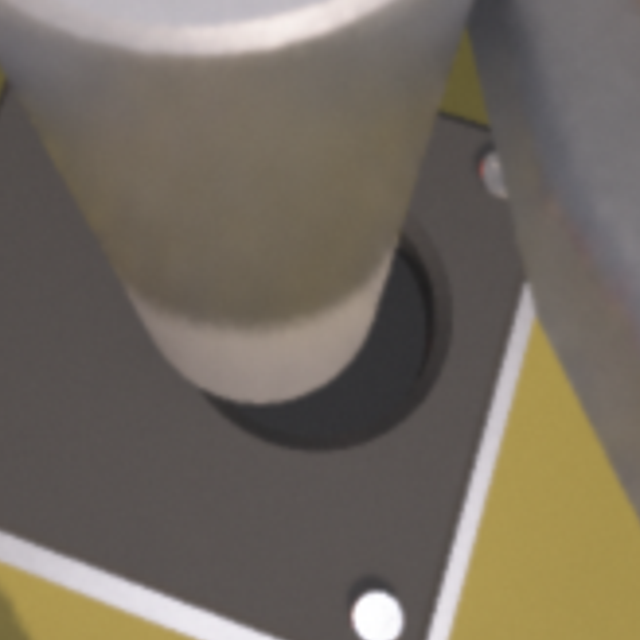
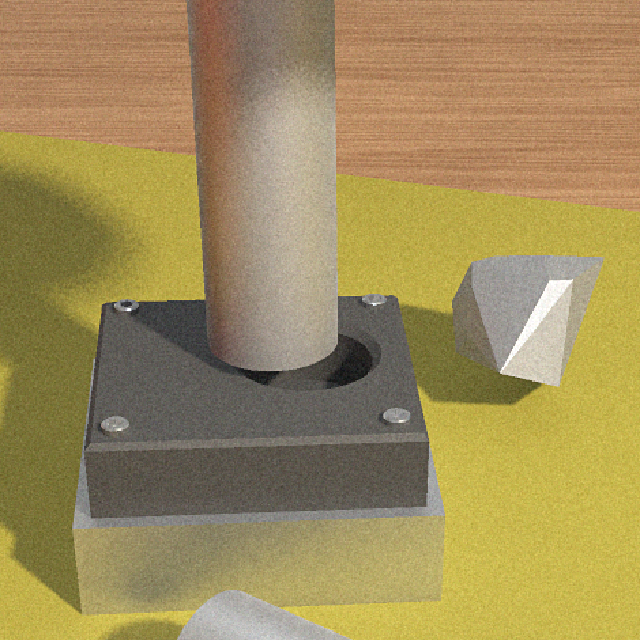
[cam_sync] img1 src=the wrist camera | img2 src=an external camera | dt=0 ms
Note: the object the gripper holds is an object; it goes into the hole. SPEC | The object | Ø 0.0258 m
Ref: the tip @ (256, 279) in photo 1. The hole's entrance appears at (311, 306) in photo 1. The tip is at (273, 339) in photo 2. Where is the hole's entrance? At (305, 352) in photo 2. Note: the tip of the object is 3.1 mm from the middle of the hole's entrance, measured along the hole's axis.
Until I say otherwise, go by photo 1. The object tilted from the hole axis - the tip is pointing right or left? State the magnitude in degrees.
Right, 1 degree

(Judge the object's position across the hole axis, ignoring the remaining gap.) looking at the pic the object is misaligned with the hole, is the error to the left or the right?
to the left

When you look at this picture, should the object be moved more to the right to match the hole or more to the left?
right

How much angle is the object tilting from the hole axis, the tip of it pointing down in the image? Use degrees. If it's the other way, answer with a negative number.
0

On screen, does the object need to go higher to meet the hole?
No

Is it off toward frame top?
Yes
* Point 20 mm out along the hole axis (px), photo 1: (316, 275)
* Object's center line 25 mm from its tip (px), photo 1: (252, 235)
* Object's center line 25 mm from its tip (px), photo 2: (268, 222)
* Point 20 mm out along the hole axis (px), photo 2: (304, 261)
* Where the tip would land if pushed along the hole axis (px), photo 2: (273, 353)
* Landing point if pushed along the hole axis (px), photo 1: (257, 284)

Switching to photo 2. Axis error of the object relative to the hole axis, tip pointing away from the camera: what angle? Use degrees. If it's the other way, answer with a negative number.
0
